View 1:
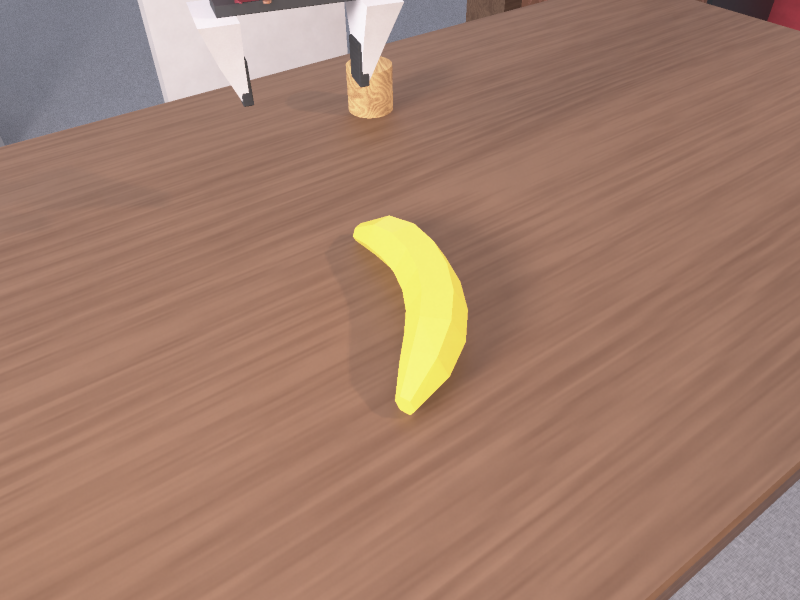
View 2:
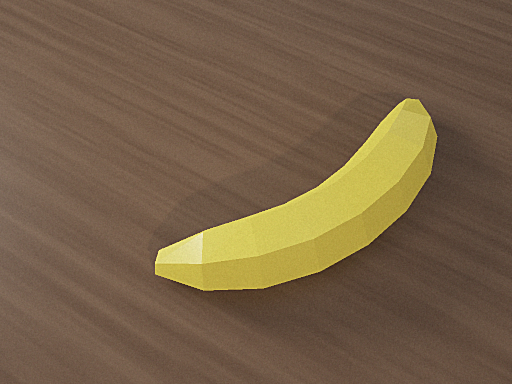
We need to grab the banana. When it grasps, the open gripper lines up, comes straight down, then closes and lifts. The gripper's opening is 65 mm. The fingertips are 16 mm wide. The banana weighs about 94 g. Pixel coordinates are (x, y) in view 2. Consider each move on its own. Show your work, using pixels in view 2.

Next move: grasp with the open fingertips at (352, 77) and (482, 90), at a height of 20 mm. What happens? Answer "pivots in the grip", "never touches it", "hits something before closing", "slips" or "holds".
Way in: clear.
Between the pads: nothing. They close 5 mm short of it.
Answer: never touches it

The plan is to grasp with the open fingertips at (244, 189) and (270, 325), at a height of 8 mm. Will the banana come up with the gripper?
Way in: clear.
The fingers overlap it by 21 mm from their tips.
Width at the pads: 34 mm
Once gripped, the pads press on it about 5° from head-on.
Weight: about 94 g
Center of mass: (330, 204), 41 mm horizontally from the middle of where it's gripped
The pads can hold that.
Answer: Yes.
